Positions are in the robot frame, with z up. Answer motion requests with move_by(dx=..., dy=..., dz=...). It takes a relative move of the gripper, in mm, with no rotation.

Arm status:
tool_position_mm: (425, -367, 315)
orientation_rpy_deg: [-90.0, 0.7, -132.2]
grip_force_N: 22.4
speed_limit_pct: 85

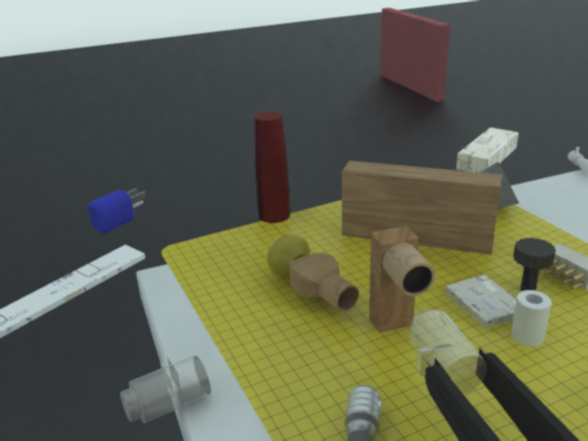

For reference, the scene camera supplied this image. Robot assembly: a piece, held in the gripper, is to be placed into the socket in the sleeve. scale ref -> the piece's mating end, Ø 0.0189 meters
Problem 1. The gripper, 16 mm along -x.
move_by(dx=-16, dy=0, dz=0)
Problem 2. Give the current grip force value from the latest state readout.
22.4 N
